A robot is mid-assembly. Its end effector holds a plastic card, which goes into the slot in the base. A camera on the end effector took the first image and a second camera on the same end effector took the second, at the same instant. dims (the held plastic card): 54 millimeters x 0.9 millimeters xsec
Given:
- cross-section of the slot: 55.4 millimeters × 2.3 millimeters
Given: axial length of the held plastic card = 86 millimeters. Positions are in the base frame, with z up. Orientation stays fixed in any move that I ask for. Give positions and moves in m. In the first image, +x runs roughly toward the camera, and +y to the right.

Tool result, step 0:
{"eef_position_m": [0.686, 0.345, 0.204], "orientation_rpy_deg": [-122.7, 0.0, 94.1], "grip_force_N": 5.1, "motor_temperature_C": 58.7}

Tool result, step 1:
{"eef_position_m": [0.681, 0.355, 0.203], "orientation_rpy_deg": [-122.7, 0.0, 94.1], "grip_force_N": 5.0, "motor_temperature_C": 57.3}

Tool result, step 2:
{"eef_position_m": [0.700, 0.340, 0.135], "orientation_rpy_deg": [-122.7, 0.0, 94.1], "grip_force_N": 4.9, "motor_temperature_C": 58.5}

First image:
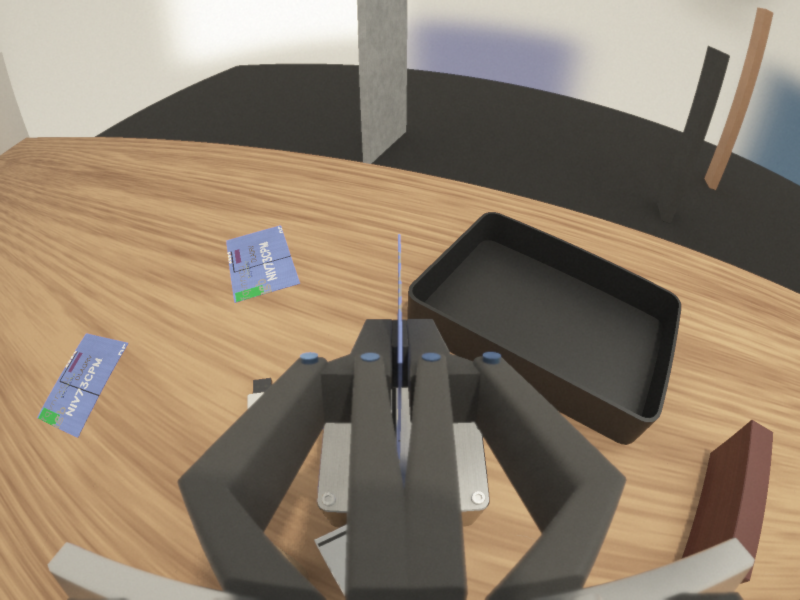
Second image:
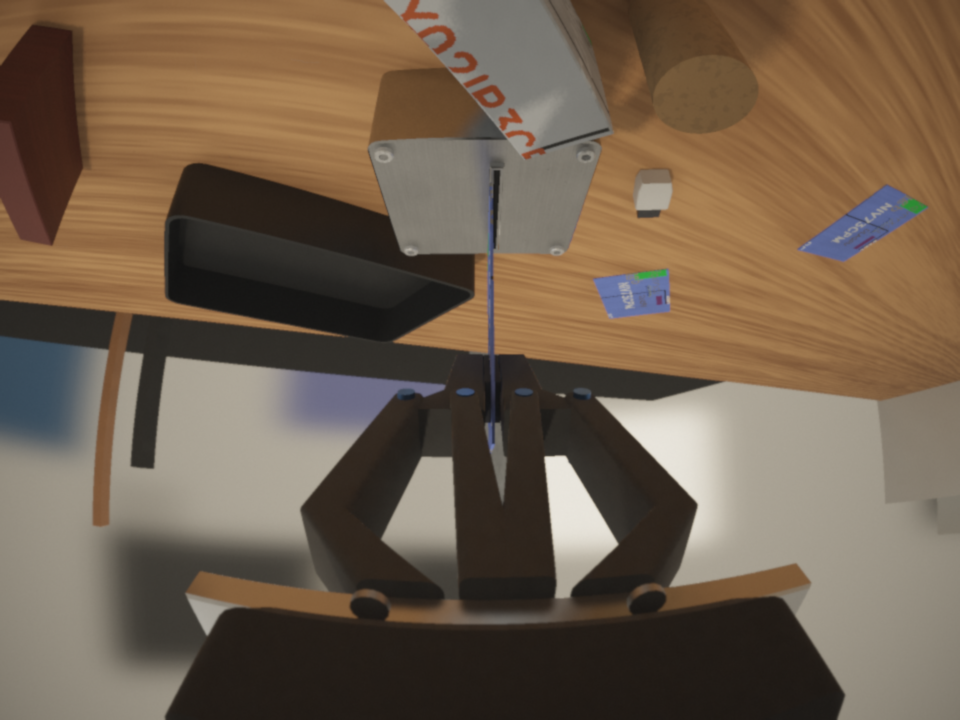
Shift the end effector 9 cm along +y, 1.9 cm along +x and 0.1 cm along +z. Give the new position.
[0.719, 0.430, 0.136]
